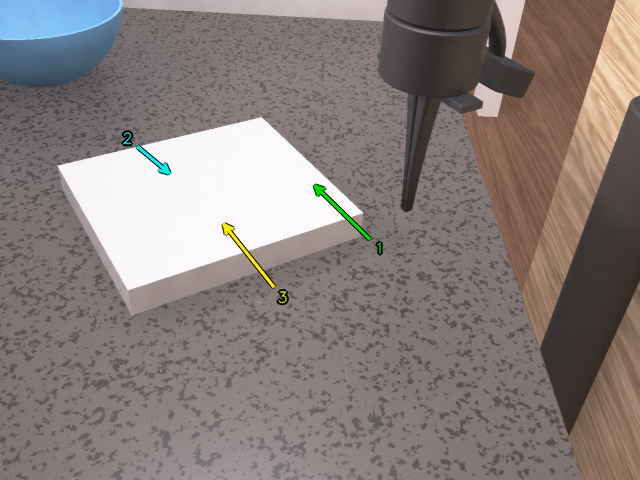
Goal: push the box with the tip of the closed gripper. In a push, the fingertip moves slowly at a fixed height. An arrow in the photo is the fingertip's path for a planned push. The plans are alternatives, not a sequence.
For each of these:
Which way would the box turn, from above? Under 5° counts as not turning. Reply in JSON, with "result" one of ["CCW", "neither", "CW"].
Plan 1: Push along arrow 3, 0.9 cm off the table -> {"result": "neither"}
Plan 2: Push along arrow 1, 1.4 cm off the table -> {"result": "CCW"}
